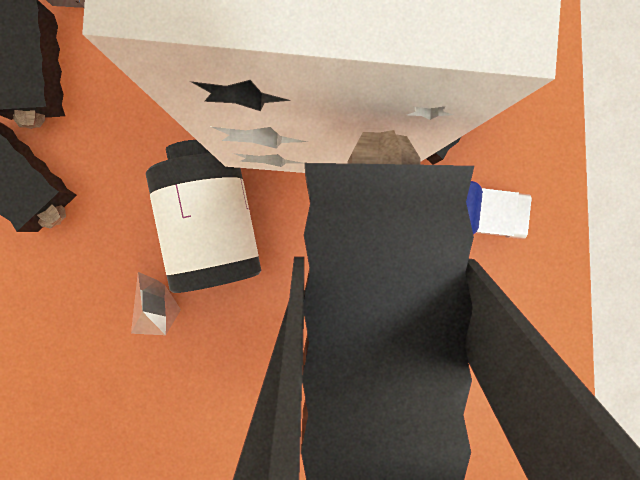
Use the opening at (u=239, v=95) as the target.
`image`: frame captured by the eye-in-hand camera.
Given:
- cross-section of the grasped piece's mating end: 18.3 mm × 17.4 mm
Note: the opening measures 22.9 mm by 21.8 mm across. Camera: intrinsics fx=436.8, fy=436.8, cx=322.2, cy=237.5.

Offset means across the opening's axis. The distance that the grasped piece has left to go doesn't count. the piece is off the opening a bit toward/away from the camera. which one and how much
away, 4.5 mm

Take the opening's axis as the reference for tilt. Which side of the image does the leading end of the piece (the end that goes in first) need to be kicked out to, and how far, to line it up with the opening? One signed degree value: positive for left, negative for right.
-3.5°

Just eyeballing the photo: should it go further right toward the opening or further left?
It should go further left.
